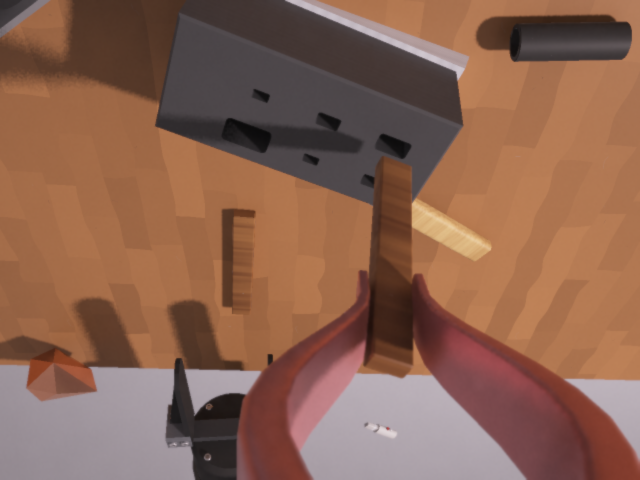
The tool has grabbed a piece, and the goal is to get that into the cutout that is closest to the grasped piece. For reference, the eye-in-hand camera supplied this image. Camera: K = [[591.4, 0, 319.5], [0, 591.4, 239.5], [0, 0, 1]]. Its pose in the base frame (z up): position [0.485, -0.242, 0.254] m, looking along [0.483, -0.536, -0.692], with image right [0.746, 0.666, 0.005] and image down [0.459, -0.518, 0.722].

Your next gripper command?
It's lined up and straight, so push it straight in.
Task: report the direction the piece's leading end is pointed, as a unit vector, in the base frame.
[0.11, 0.04, -0.99]
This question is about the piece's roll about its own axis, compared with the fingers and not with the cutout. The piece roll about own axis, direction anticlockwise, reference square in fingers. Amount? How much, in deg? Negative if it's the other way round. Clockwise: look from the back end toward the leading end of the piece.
-19
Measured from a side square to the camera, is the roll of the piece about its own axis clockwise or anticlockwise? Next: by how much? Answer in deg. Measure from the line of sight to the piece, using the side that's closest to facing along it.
24 deg clockwise
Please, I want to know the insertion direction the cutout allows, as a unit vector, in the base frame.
[0.11, 0.04, -0.99]
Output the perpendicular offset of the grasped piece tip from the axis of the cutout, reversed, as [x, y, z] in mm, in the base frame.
[-0.2, -0.4, 0.0]
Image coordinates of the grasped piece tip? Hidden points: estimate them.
(393, 166)
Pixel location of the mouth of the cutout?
(392, 146)
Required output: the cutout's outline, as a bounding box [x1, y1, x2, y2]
[372, 132, 412, 160]
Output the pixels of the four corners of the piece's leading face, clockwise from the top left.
(382, 155), (410, 166), (403, 177), (376, 167)
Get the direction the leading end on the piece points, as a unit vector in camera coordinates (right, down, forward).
[0.10, -0.69, 0.72]
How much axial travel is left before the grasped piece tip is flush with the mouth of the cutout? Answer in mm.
14 mm
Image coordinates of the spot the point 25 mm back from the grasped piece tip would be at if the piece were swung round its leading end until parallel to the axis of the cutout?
(392, 207)
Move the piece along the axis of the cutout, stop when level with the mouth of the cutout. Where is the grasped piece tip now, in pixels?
(393, 146)
